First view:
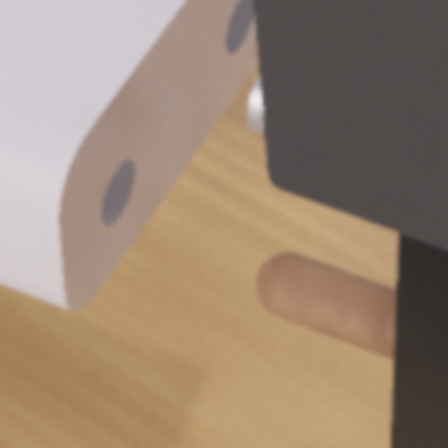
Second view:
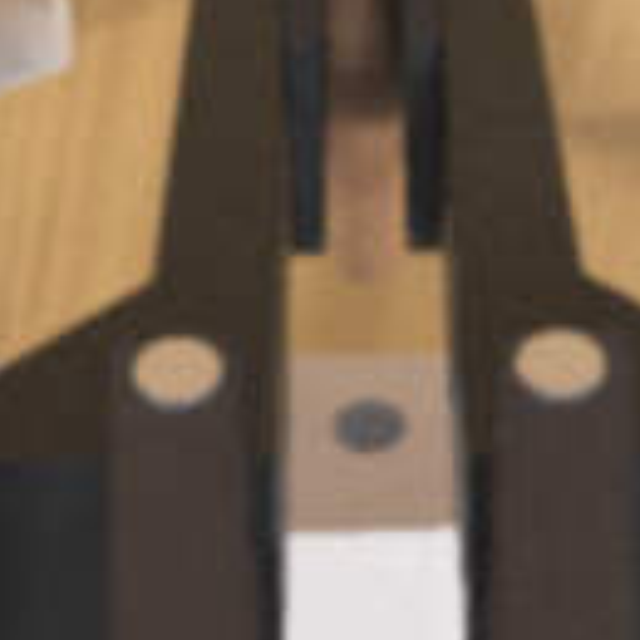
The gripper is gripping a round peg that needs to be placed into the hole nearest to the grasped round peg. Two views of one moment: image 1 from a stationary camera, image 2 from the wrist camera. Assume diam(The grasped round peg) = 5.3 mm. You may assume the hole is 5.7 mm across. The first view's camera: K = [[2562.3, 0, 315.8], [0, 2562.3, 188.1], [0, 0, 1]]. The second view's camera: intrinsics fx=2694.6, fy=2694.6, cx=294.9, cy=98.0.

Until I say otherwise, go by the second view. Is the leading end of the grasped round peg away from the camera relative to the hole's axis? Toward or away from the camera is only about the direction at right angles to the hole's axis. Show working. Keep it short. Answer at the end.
The second view: tip at [366, 274], hole at [369, 426]
The first view: tip at [259, 274], hole at [118, 193]
Let g be the gap along the axis, d the offset away from the second view's camera, and s the offset to the right in the second view
s ≈ 0.1 mm
In the second view it looks 11.2 mm out along the axis: 0.7 g + 0.72 d = 11.2
In the first view it looks 12.7 mm out along the axis: 0.94 g + 0.27 d - 0.21 s = 12.7
Solving: g = 12.6 mm, d = 3.3 mm
Answer: Yes
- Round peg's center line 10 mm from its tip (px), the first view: [373, 316]
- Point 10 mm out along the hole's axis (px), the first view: [230, 234]
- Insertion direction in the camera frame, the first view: [-0.91, -0.32, 0.28]
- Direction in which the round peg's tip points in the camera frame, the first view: [-0.91, -0.32, 0.28]
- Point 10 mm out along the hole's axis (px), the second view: [367, 331]
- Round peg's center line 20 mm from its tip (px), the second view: [362, 63]
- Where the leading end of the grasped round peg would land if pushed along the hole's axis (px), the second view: [369, 393]
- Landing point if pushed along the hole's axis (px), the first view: [119, 223]
